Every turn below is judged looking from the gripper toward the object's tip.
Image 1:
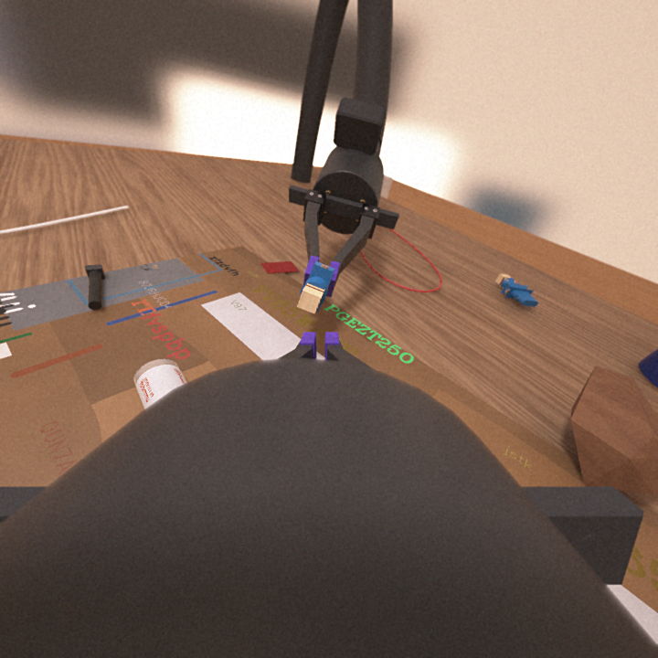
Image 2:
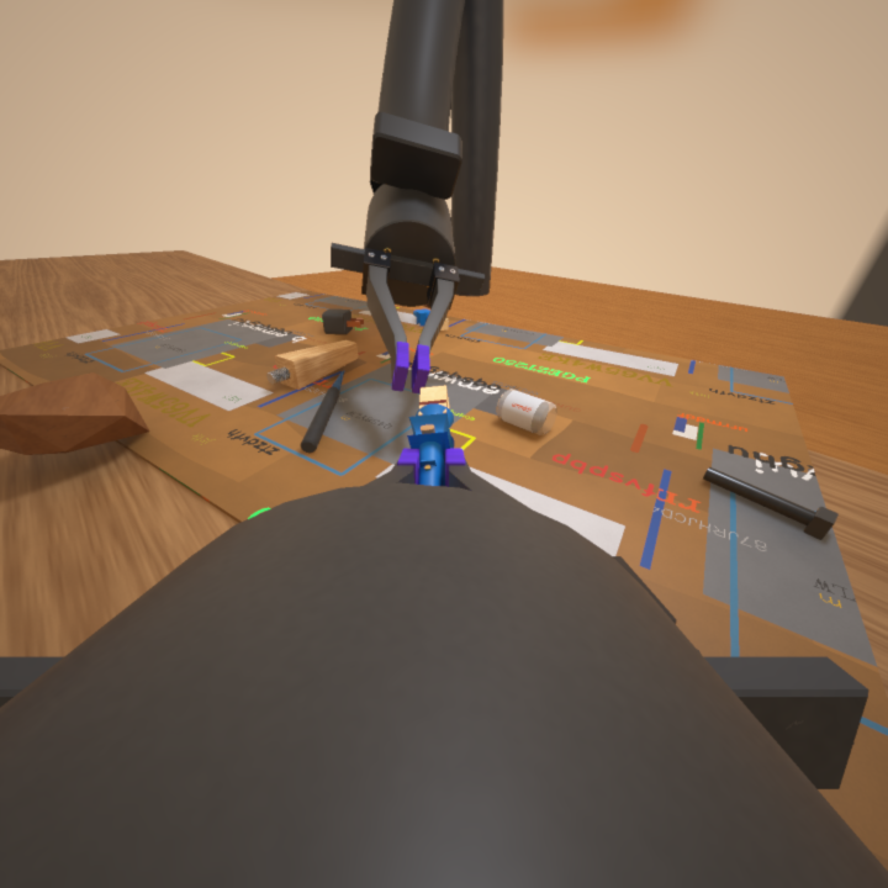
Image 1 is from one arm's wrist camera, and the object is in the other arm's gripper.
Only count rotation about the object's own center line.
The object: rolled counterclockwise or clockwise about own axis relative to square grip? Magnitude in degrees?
7° counterclockwise
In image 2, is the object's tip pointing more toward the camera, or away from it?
away
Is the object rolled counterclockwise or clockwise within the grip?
counterclockwise
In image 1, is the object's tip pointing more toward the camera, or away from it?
toward
